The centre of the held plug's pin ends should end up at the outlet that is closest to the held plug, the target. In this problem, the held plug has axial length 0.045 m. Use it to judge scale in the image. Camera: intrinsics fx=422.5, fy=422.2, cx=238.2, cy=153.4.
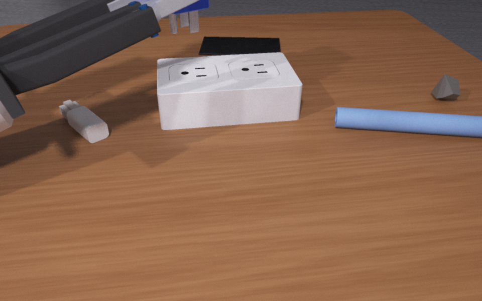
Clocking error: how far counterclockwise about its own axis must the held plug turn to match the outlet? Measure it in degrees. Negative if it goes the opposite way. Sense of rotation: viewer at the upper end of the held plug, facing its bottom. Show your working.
Across its bottom, its midline runs from (170, 33) to (193, 28)
Matched to the outlet, that would run from (169, 31) to (195, 30)
So it's rolled about 26° counterclockwise
Answer: -26
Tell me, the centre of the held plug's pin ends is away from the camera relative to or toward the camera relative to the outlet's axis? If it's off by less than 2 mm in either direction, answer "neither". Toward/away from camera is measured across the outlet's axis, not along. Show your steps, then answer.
Bottom at (182, 30), outlet at (193, 72)
Gap along the axis ≈ 32.0 mm
Pushed straight in, it lands at (185, 76)
Its miss has a component of 4.0 px toward the camera
Scale that way ≈ 0.61 px/mm
Offset = 4.0 / 0.61 = 6.6 mm
Answer: Toward
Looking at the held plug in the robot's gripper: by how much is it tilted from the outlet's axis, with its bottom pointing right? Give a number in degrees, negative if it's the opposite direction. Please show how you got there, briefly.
Bottom at (182, 30)
10 mm back along its center line: (181, 15)
If it were straight, that would be at (181, 15)
The difference has a component of 0.0 px left
At about 1.6 px/mm, that's 0.0 / 1.6 = 0.0 mm
Its upper end leans asin(0.0 / 10) = 0° that way
Answer: 0
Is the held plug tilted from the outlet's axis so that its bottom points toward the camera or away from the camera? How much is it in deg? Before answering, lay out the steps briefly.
If it were straight, the held plug would be seen about 71° from end-on
It's seen about 71° from end-on
Its upper end leans 71 - 71 = 0°
Answer: 0°
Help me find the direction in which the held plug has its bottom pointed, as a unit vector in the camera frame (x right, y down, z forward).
[0.00, 0.82, 0.57]
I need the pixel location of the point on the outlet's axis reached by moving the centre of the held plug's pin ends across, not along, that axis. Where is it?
(190, 27)
